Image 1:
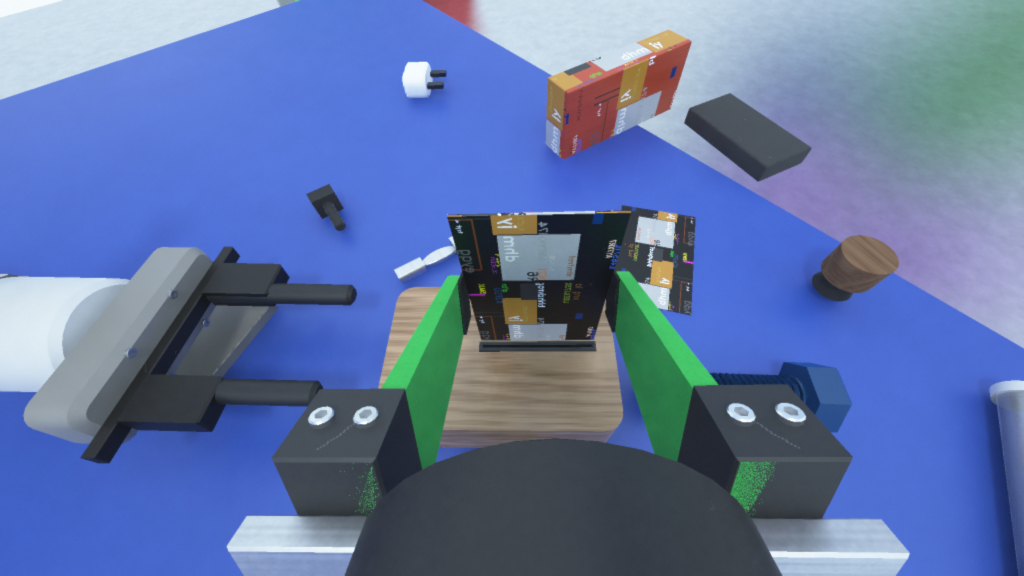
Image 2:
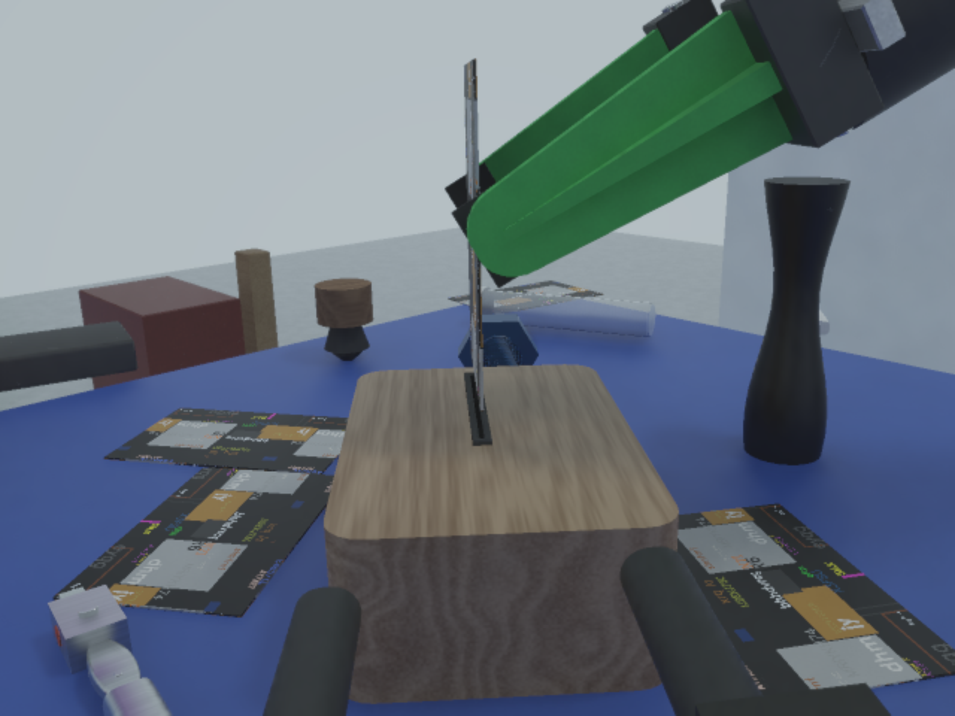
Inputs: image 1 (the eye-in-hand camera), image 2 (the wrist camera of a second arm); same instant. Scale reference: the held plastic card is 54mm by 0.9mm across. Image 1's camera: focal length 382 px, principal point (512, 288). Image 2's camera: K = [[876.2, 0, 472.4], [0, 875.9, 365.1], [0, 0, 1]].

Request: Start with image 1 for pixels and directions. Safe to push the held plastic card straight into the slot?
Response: Yes. It's lined up and straight, so slide it straight in.

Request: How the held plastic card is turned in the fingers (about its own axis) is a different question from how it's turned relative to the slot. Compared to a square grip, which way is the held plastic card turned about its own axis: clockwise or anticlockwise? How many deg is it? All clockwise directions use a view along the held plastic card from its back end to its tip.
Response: clockwise, 1°
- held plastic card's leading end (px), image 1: (537, 339)
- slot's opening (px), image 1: (537, 345)
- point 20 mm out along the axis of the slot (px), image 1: (537, 327)
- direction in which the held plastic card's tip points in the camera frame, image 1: [0.05, 0.55, 0.84]
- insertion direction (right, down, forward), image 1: [0.05, 0.54, 0.84]
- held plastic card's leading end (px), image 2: (476, 378)
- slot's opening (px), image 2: (476, 402)
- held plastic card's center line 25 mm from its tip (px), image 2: (474, 293)
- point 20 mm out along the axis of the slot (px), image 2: (475, 335)
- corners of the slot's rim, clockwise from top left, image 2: (470, 374), (474, 374), (484, 436), (479, 436)
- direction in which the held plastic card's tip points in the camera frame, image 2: [0.02, 0.95, 0.30]
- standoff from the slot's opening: 7.3 mm
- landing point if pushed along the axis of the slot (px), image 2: (477, 402)
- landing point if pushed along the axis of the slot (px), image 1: (537, 345)
